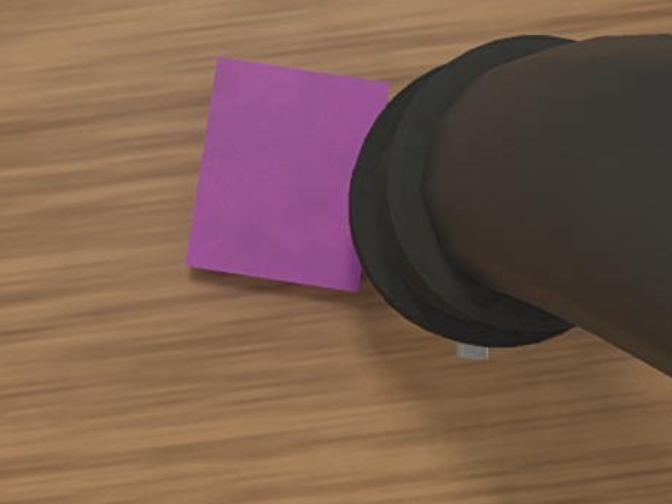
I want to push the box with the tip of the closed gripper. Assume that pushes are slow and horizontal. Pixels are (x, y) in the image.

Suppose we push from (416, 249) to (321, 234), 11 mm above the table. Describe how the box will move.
It slides, and turns clockwise by about 10° (seen from above).
